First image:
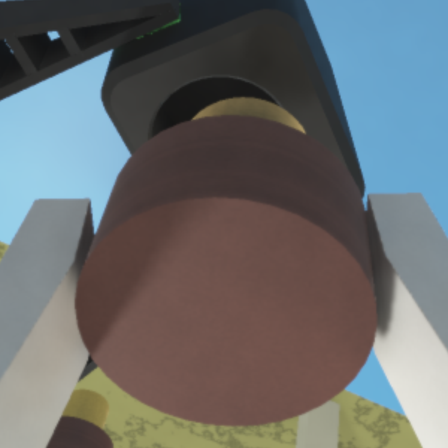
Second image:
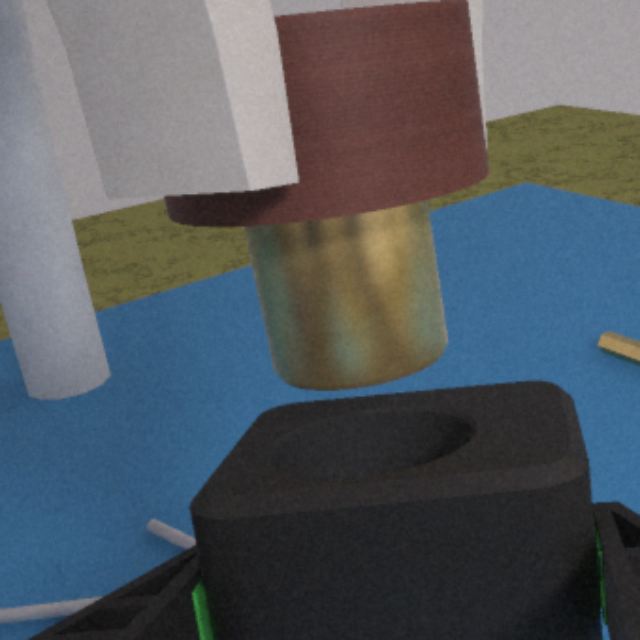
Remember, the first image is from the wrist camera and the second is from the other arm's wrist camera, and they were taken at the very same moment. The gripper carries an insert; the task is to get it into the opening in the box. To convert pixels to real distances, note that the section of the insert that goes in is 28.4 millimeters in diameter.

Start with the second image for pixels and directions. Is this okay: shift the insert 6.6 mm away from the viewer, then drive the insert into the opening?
No. That move goes the wrong way. Tilt the insert's tail end 2 degrees to the right and 5 degrees away from the viewer, pivoting on its tip. Shift the insert 6.6 mm toward the viewer. Then slide it straight in.
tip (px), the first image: (245,152)
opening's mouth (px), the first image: (220,140)
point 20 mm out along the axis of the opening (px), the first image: (220,187)
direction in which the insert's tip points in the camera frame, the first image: [0.05, -0.51, 0.86]
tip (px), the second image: (363,359)
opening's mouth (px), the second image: (373,438)
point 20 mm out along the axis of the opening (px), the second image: (356,316)
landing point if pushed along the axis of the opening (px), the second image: (372,425)
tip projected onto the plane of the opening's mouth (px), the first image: (244,127)

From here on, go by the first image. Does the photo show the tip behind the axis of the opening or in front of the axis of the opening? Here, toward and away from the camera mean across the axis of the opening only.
in front

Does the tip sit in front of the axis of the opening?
yes
